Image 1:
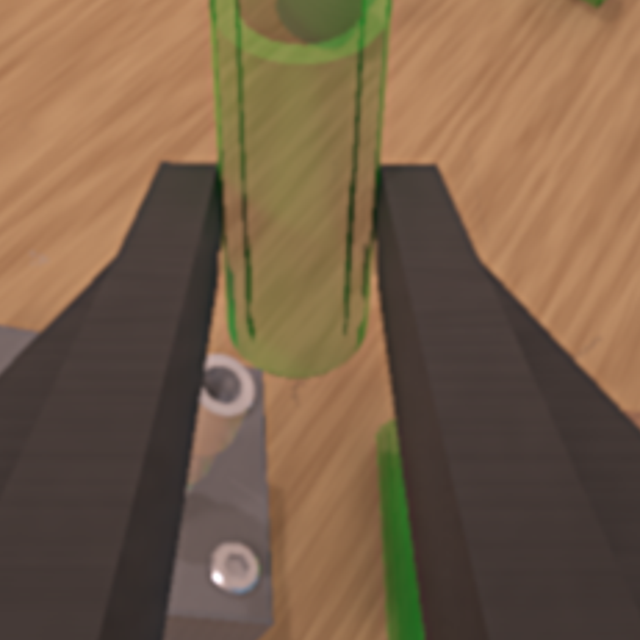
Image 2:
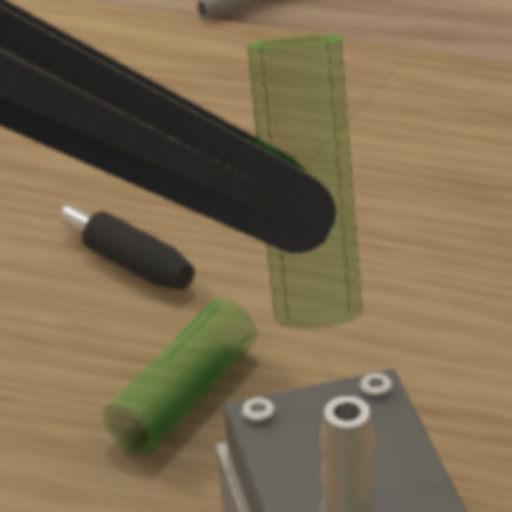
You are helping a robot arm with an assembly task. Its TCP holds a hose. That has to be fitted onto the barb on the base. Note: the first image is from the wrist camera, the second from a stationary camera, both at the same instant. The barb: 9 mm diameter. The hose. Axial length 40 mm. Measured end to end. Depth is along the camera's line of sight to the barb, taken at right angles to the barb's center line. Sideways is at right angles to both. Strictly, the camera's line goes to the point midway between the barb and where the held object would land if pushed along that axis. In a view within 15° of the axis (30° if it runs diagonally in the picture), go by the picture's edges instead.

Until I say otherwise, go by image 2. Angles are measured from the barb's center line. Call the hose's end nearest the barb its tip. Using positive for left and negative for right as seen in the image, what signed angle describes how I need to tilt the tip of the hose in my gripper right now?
3.7°

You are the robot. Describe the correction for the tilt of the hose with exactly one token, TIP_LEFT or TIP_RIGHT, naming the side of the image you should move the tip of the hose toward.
TIP_LEFT

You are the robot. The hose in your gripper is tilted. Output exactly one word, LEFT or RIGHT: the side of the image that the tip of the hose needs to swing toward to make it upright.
LEFT

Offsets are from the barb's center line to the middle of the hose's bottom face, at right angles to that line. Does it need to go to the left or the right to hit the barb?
right

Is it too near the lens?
Yes

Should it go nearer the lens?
No

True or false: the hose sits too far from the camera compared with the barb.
False

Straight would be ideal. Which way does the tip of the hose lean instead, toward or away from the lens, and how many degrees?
Toward the lens, 22.8°
